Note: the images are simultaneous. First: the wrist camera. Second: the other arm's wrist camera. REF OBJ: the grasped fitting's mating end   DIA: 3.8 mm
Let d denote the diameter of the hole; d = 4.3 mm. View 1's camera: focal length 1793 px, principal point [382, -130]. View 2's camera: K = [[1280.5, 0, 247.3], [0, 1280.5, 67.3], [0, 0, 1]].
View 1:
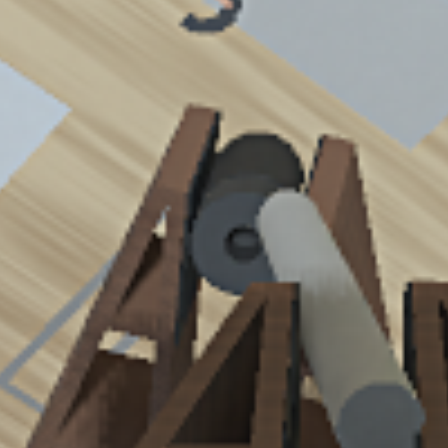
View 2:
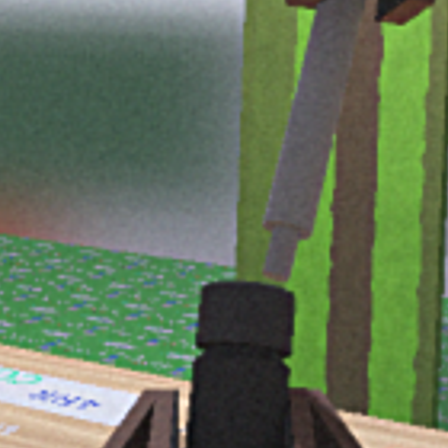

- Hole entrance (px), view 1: [243, 245]
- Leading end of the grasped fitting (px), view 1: [281, 206]
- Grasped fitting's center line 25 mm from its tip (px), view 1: [309, 267]
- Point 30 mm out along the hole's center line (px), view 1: [225, 330]
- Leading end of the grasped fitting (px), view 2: [275, 277]
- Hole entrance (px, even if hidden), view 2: [248, 290]
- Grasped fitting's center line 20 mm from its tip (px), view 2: [307, 143]
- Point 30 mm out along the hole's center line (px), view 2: [269, 77]
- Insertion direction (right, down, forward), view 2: [-0.09, 0.92, -0.37]
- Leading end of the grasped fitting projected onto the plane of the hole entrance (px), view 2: [273, 302]
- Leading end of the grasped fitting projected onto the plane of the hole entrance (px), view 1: [282, 198]
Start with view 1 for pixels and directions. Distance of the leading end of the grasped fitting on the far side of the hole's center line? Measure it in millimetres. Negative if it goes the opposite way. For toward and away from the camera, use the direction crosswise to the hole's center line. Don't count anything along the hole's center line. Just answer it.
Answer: -6.3
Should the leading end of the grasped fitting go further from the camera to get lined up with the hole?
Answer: Yes
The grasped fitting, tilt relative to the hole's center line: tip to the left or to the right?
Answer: Left
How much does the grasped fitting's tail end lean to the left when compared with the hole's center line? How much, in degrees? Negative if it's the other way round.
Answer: -8
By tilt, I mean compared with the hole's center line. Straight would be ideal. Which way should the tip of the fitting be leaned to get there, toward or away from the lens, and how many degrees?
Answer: Toward the lens, 3°
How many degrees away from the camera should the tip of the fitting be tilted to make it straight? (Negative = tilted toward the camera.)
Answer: -3°
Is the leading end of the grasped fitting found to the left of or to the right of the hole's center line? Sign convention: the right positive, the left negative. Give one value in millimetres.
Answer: 3.6
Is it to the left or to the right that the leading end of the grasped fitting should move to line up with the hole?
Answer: Left
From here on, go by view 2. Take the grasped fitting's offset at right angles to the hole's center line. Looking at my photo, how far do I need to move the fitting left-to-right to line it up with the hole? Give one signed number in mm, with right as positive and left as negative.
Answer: -3.4 mm
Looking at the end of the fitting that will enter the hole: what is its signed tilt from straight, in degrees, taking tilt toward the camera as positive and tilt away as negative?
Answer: 3°
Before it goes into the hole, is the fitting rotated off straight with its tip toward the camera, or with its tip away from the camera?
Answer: It's rotated with its tip toward the camera.
